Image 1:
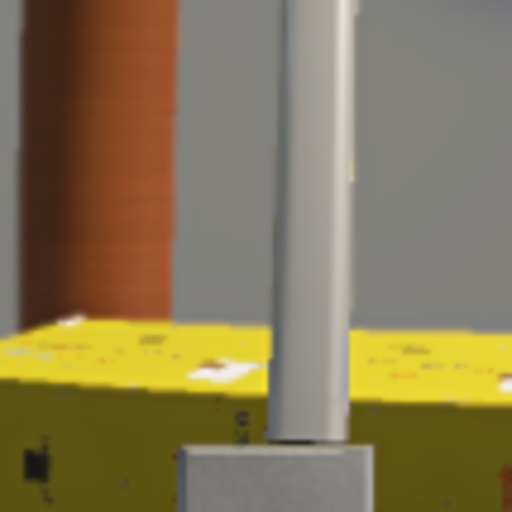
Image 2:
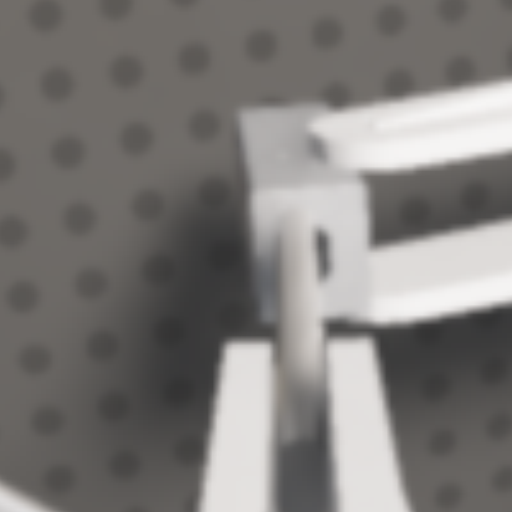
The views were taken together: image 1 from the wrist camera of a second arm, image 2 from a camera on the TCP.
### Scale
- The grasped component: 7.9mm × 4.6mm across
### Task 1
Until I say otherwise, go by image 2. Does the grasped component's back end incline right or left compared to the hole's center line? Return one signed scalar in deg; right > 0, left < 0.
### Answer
-4
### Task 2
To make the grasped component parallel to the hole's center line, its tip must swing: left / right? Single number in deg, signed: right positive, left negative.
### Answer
-4
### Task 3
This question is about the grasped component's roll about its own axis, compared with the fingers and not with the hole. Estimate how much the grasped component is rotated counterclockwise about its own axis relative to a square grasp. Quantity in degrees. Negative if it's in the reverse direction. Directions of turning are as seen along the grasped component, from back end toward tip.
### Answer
0
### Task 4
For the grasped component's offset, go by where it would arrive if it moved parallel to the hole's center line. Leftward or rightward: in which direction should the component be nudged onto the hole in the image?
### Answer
Rightward
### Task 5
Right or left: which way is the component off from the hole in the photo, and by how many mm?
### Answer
Left, 1 mm
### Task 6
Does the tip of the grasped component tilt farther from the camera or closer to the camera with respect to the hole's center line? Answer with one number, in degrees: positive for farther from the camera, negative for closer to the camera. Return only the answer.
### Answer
3
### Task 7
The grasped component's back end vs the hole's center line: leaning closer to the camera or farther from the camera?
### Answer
Closer
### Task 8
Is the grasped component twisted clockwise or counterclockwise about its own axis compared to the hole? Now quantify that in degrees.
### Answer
2° clockwise
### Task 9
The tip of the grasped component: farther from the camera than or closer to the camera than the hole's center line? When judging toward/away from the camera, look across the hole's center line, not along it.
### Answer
Closer
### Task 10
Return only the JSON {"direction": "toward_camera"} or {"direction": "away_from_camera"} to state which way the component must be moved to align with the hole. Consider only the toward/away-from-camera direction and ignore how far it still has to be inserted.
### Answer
{"direction": "away_from_camera"}
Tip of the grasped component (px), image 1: (306, 443)
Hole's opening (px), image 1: (275, 447)
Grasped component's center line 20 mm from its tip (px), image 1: (312, 245)
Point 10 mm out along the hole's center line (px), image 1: (275, 345)
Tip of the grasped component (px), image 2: (296, 235)
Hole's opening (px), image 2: (312, 255)
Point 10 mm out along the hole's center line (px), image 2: (319, 281)
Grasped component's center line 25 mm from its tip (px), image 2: (297, 296)
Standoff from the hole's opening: 0 mm
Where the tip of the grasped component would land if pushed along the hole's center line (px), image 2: (296, 234)
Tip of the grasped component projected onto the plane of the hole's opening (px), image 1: (306, 446)
